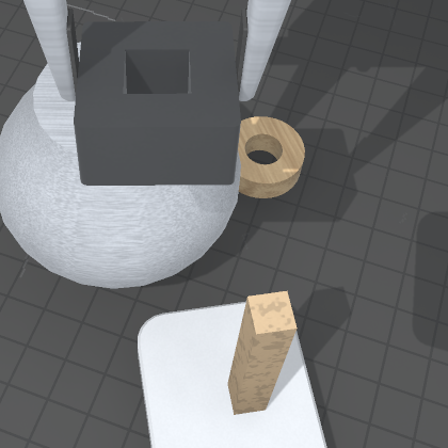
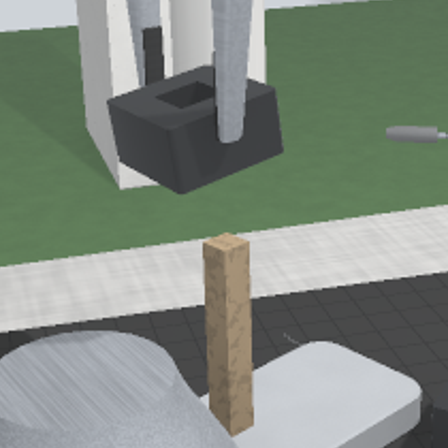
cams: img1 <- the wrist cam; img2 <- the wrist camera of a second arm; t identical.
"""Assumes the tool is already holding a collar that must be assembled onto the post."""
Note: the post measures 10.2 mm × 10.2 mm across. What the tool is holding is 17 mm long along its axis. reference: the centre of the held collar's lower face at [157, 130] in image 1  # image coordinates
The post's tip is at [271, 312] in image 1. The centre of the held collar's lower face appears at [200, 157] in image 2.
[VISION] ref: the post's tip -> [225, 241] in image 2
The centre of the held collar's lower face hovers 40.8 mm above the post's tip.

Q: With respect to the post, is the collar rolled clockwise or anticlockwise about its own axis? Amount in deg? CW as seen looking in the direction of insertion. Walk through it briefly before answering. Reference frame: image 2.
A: Across its leading end, its midline runs from [147, 178] to [250, 136]
Matched to the post, that would run from [152, 180] to [244, 134]
So it's rolled about 9° clockwise
=> Clockwise, 9°

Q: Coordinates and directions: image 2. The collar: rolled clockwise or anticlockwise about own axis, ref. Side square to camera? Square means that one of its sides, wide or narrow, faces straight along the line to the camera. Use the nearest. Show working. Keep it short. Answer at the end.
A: Across its leading end, its midline runs from [147, 178] to [250, 136]
Square to the camera, that would run from [138, 167] to [261, 146]
So it's rolled about 29° anticlockwise
=> Anticlockwise

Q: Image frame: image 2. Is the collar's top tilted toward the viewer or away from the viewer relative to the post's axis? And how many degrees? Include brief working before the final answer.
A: If it were straight, the collar would be seen about 71° from end-on
It's seen about 67° from end-on
Its top leans 71 - 67 = 4° toward the viewer, so its leading end points away from the viewer
=> Toward, 4°

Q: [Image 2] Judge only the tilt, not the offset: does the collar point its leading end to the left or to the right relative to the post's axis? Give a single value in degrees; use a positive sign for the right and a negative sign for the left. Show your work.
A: Leading end at [200, 157]
10 mm back along its center line: [194, 121]
If it were straight, that would be at [198, 120]
The difference has a component of 4.5 px to the left
At about 3.89 px/mm, that's 4.5 / 3.89 = 1.2 mm
Its top leans asin(1.2 / 10) = 7° that way, so its leading end points to the right
=> 7

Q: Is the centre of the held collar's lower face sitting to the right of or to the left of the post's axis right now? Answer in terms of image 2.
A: Left

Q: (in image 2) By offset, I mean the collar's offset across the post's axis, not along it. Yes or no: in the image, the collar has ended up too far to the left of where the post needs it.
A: Yes

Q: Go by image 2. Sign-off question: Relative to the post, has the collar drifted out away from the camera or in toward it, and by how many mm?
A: In toward the camera, 37.7 mm

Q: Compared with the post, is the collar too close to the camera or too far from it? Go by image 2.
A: Too close

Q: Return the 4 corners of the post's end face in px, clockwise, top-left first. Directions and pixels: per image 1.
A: [247, 296], [287, 290], [297, 328], [256, 334]

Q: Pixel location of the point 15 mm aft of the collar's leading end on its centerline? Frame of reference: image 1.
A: [157, 79]

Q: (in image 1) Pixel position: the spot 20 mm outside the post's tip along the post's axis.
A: [282, 276]

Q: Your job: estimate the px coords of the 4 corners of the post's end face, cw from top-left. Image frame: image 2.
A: [202, 241], [226, 232], [249, 241], [224, 251]

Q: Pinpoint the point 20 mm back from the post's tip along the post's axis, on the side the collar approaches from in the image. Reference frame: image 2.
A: [223, 180]

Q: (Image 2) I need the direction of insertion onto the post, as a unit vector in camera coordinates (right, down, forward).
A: [0.03, 0.93, 0.38]

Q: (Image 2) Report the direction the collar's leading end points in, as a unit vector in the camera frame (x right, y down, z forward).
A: [0.14, 0.88, 0.44]

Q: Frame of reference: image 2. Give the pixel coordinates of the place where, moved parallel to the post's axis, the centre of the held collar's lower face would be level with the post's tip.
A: [206, 297]

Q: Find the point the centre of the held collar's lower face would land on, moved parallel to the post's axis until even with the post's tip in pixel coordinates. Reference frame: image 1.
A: [157, 223]

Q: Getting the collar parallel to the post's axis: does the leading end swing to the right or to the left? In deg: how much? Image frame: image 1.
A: Left, 1°
